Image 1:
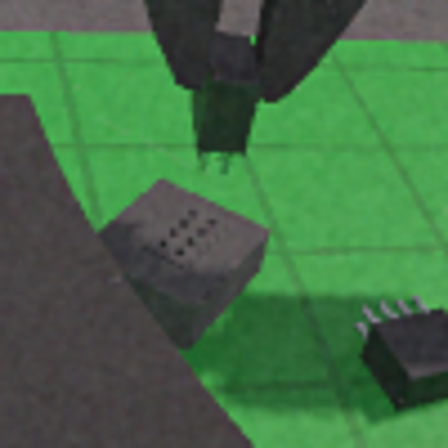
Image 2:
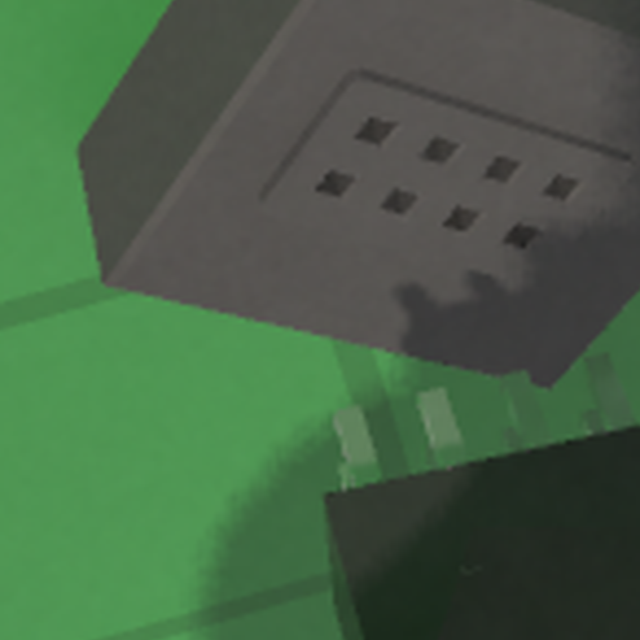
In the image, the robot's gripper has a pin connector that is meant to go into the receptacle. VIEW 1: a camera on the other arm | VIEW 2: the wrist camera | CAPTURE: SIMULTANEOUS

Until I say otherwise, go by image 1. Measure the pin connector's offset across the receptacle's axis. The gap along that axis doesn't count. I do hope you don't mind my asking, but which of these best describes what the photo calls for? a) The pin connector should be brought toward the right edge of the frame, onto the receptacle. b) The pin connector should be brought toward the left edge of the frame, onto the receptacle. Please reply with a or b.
b
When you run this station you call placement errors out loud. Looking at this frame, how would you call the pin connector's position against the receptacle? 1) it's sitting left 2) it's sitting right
2
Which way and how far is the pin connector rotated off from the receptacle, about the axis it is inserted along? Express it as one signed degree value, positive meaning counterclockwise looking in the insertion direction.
+34°
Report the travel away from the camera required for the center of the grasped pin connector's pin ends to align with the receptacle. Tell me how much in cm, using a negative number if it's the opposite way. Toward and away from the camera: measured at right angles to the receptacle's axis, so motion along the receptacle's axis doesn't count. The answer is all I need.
-0.40
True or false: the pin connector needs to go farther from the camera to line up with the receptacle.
False
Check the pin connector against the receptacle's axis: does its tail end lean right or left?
right
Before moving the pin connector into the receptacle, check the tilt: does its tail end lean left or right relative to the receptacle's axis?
right
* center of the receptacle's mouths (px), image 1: [186, 232]
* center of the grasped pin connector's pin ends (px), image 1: [209, 152]
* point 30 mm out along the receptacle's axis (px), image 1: [207, 128]
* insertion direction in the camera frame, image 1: [-0.05, 0.82, 0.57]
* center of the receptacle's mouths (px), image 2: [451, 188]
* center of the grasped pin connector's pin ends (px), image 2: [473, 416]
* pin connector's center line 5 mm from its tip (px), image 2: [495, 479]
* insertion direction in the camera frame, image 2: [-0.27, -0.75, 0.60]
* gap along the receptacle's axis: 2.11 cm
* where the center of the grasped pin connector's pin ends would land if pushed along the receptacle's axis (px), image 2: [397, 173]
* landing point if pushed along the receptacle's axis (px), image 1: [195, 223]
